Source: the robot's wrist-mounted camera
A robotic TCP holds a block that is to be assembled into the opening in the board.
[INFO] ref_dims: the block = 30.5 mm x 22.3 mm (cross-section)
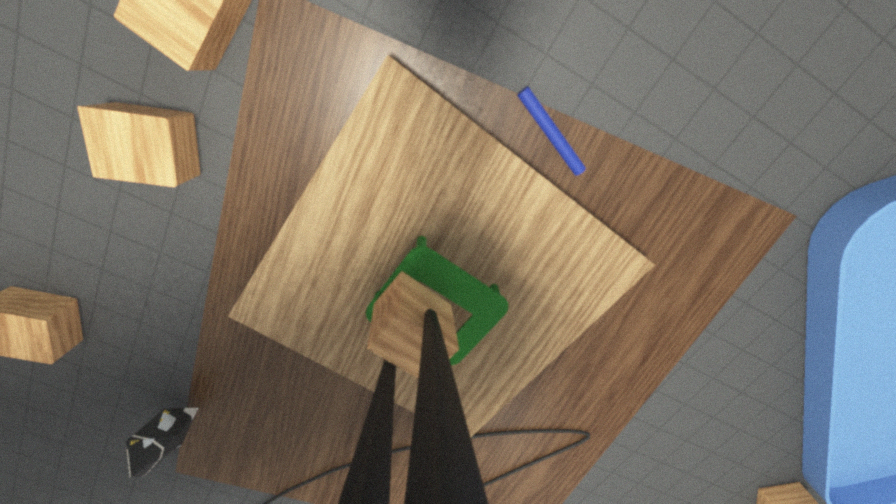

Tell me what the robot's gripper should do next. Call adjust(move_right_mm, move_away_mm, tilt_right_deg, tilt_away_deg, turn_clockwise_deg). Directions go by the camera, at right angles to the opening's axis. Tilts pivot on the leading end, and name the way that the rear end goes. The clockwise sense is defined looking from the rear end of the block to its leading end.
adjust(9.8, 7.7, -3, 1, -3)
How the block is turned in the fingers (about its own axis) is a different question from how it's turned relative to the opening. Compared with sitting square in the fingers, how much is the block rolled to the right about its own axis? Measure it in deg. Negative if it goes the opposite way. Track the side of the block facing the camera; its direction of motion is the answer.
0.0
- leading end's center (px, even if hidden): (412, 303)
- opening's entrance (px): (432, 315)
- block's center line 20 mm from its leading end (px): (413, 326)
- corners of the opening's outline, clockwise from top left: (419, 281), (473, 314), (443, 347), (390, 316)
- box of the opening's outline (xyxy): [390, 281, 473, 347]
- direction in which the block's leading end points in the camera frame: [-0.06, -0.40, 0.92]
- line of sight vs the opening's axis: 34.1°
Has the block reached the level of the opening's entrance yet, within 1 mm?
yes
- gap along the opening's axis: 1 mm
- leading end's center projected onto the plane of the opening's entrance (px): (412, 302)
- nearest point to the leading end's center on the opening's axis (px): (432, 316)
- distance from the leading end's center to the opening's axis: 12 mm
